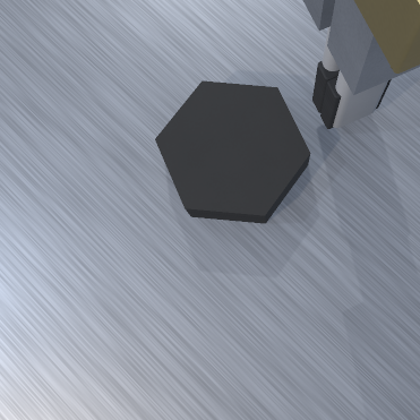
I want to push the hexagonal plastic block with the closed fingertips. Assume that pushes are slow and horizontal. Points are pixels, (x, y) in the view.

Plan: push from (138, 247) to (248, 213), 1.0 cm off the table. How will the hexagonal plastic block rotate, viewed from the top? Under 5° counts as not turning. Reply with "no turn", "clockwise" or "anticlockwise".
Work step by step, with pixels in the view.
In the view, it goes mostly right.
The center of mass is at (234, 152).
The push's line passes below the center of mass.
Pushing right, below the center of mass, turns it counterclockwise.
Answer: anticlockwise
